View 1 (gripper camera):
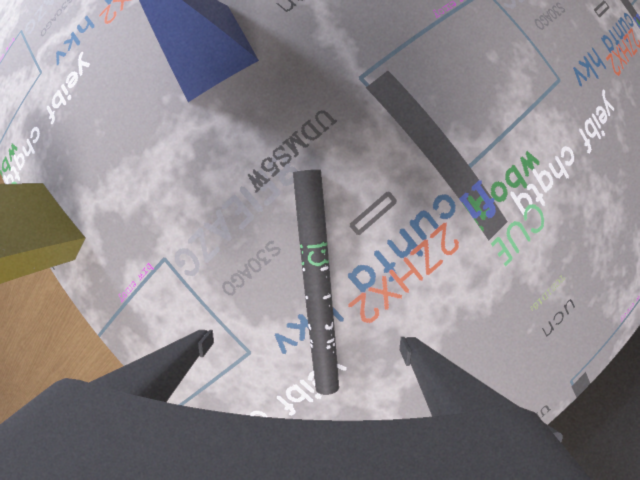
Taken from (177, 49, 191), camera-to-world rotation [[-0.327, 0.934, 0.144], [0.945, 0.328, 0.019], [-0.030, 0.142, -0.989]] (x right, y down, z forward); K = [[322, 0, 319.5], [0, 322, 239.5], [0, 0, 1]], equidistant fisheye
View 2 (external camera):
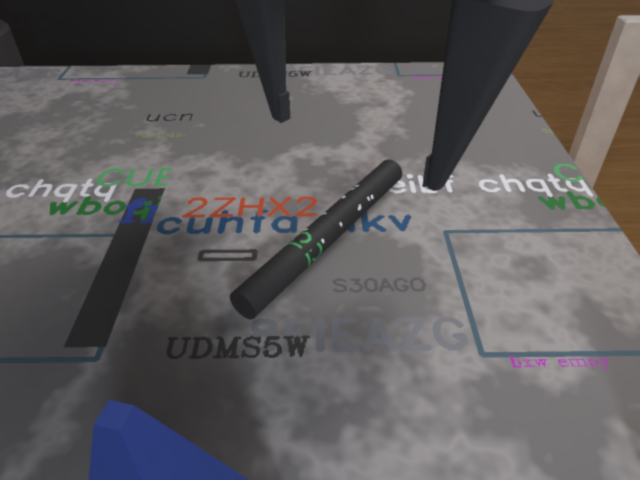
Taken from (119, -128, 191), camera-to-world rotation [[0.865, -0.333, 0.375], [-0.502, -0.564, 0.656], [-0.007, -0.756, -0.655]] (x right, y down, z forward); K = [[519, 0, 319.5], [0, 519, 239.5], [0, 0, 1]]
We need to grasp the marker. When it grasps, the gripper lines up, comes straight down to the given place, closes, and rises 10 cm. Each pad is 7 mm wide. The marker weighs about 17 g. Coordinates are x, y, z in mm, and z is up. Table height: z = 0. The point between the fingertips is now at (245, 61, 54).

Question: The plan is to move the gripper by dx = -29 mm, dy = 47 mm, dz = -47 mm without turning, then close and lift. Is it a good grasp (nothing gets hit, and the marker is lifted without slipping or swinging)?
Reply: No.
